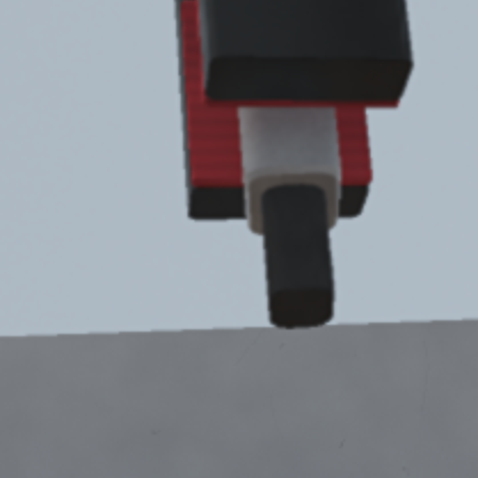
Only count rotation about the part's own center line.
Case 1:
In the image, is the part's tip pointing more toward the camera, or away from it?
toward
